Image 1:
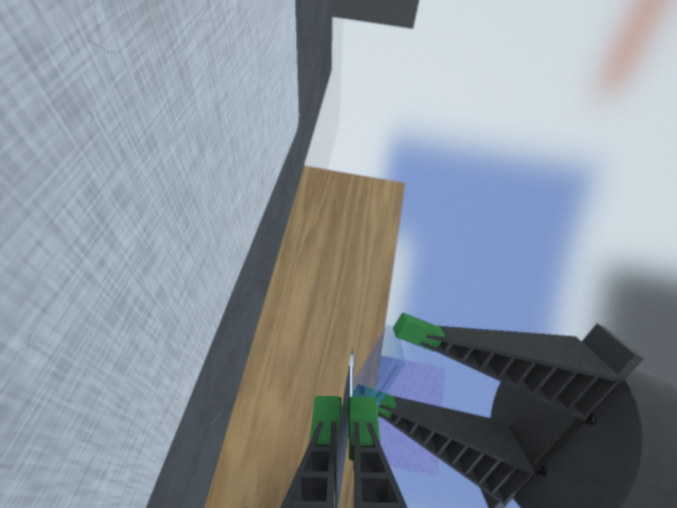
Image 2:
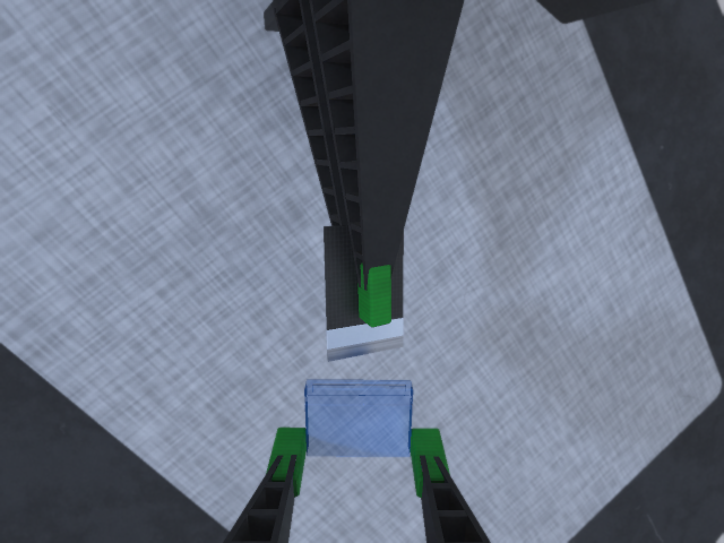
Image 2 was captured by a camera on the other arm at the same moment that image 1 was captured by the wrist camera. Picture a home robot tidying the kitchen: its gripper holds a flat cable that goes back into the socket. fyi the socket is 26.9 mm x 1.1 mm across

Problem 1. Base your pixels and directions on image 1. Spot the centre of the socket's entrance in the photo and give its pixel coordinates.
[379, 392]

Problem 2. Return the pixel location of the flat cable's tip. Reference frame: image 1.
[352, 380]

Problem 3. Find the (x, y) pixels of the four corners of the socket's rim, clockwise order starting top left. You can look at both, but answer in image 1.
[395, 365], [398, 366], [364, 418], [362, 417]

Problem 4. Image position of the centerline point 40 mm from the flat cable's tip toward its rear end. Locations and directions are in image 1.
[336, 479]

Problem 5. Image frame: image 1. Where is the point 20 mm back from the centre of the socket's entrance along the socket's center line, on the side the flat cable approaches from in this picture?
[384, 435]

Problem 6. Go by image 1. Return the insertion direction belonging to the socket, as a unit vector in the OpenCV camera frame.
[0.03, -0.35, 0.94]

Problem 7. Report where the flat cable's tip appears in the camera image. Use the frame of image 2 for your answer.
[366, 353]

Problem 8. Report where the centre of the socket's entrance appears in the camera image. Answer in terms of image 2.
[358, 383]

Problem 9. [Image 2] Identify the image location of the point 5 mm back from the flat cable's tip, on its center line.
[366, 338]

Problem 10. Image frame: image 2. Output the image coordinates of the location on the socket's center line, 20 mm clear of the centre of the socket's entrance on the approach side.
[359, 320]

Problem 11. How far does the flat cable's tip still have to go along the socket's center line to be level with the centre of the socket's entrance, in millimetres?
2.9 mm

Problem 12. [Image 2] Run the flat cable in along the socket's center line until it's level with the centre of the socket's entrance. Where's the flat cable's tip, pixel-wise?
[366, 361]

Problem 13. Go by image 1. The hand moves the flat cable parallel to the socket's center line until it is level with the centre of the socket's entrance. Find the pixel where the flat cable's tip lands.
[352, 375]

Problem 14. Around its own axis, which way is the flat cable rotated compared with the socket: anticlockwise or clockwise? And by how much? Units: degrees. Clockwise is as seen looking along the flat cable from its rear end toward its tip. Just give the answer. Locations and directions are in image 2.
Anticlockwise, 26°

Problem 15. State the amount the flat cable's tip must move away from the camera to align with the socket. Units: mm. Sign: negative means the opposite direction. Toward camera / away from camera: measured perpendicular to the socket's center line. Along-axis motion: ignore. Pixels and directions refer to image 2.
-12.6

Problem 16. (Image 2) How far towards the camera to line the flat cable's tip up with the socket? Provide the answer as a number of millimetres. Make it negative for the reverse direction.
12.6

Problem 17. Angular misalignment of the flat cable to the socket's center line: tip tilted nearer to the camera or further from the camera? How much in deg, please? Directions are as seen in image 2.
Nearer, 6°

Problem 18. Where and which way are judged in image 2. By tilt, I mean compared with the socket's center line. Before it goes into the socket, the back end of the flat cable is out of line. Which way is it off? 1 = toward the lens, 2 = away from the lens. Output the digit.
2

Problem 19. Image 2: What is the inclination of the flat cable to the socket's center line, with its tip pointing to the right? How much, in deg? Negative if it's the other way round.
1
